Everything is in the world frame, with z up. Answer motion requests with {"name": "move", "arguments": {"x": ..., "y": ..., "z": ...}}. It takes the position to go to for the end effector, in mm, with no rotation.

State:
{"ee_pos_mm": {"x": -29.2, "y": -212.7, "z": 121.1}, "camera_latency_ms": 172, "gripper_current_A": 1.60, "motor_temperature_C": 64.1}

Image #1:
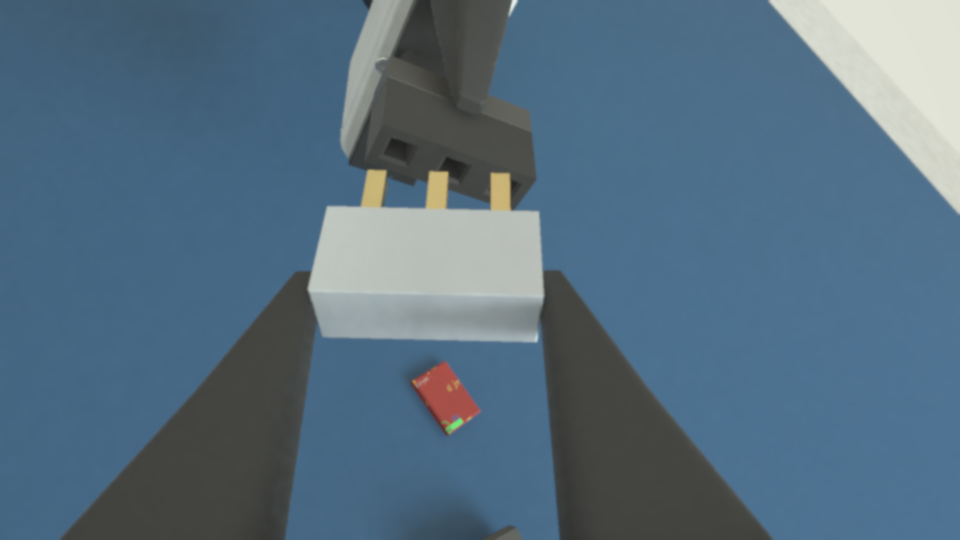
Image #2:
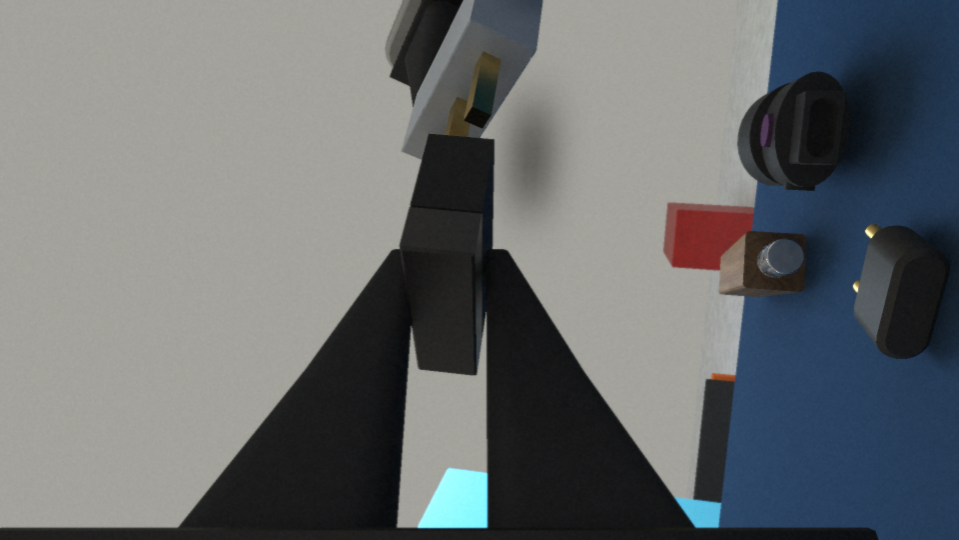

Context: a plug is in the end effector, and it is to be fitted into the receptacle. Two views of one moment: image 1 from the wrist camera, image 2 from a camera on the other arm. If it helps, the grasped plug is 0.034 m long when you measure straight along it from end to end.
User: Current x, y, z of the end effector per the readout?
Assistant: {"x": -29.2, "y": -212.7, "z": 121.1}
